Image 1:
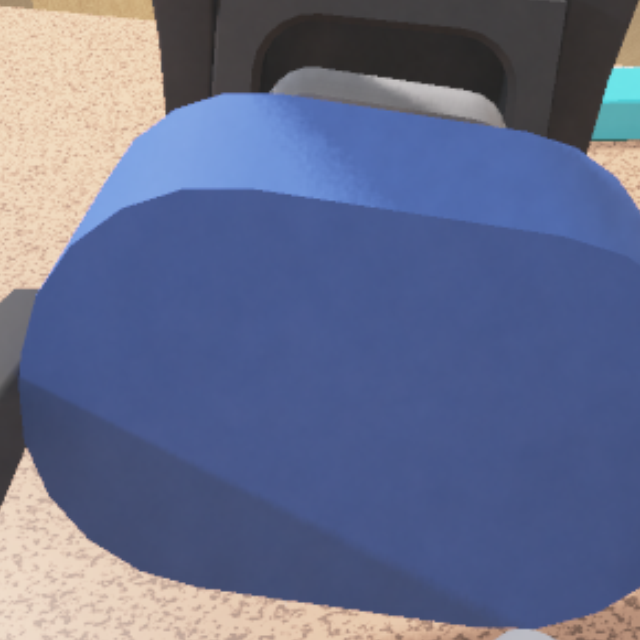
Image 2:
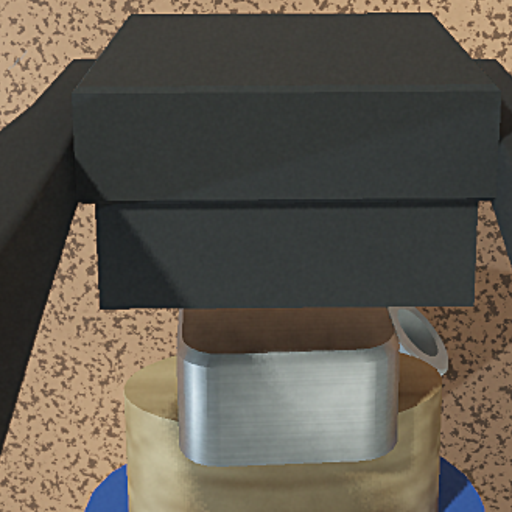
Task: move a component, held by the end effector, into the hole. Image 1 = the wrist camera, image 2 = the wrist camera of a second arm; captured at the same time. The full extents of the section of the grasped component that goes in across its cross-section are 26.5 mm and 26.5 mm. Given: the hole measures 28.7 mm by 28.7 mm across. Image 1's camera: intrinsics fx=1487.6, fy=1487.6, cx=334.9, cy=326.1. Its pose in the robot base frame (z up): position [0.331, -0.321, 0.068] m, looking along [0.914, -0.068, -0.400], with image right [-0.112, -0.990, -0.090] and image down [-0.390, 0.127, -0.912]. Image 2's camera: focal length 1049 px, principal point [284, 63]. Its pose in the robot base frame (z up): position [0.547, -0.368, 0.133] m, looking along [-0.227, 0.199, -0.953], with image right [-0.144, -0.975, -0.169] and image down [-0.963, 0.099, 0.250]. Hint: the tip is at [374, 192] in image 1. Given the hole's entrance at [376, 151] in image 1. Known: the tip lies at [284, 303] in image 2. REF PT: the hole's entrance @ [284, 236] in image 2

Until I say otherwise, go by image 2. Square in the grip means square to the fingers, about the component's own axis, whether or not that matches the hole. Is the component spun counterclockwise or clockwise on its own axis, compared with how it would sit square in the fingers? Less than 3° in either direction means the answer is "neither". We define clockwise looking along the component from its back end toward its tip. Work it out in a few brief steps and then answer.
Across its tip, its midline runs from [183, 306] to [383, 300]
Square in the fingers, that would run from [184, 300] to [384, 306]
So it's rolled about 8° clockwise
Answer: clockwise
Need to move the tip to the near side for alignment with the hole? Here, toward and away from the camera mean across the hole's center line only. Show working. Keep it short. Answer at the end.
Image 2: tip at [284, 303], hole at [284, 236]
Image 1: tip at [374, 192], hole at [376, 151]
Let g be the gap along the axis, d the offset away from image 2's camera, and s the offset to the right in image 2
s ≈ -0.1 mm
In image 2 it looks 8.3 mm out along the axis: 0.93 g - 0.38 d = 8.3
In image 1 it looks 4.6 mm out along the axis: 0.26 g + 0.96 d + 0.08 s = 4.6
Solving: g = 9.8 mm, d = 2.1 mm
Answer: yes
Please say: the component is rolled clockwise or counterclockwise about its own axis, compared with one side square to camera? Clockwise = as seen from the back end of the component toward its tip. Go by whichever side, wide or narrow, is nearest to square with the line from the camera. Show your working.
Across its tip, its midline runs from [183, 306] to [383, 300]
Square to the camera, that would run from [183, 303] to [384, 302]
So it's rolled about 4° clockwise
Answer: clockwise
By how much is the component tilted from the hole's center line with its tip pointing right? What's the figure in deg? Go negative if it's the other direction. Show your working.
Tip at [284, 303]
20 mm back along its center line: [284, 445]
If it were straight, that would be at [284, 445]
The difference has a component of 0.0 px left
At about 7.69 px/mm, that's 0.0 / 7.69 = 0.0 mm
Its back end leans asin(0.0 / 20) = 0° that way
Answer: 0
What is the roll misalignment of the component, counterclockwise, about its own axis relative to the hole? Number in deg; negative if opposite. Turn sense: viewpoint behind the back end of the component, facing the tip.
-3
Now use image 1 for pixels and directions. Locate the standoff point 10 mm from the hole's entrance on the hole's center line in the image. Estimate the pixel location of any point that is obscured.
[376, 175]
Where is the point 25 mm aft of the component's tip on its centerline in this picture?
[373, 267]
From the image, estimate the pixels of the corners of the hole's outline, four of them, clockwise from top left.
[264, 16], [515, 42], [482, 278], [246, 254]
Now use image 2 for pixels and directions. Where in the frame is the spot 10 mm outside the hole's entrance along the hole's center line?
[284, 312]
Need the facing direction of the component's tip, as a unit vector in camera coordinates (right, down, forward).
[0.00, -0.98, -0.22]
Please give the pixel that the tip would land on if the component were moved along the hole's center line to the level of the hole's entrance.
[283, 230]
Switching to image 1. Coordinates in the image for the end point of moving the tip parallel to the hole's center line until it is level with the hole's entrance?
[374, 168]
